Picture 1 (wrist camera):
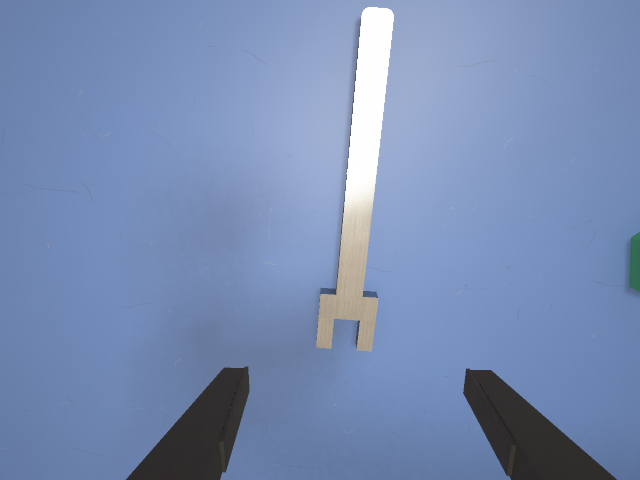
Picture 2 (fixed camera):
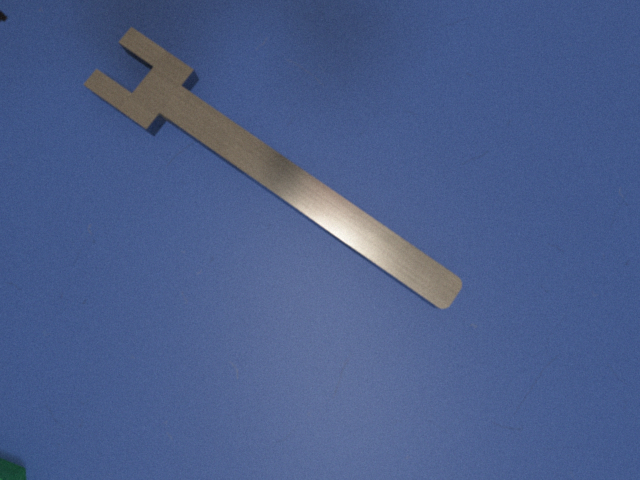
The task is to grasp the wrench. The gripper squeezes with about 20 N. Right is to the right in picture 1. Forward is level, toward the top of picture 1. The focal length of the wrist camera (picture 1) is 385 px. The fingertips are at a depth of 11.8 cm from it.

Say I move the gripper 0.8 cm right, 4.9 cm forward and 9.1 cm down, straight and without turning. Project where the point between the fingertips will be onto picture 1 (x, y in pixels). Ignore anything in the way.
[359, 182]

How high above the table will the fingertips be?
3.1 cm

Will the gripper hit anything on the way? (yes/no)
no

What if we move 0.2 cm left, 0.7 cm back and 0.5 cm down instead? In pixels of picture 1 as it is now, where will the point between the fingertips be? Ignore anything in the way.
[348, 388]

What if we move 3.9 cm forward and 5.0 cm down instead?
[348, 219]
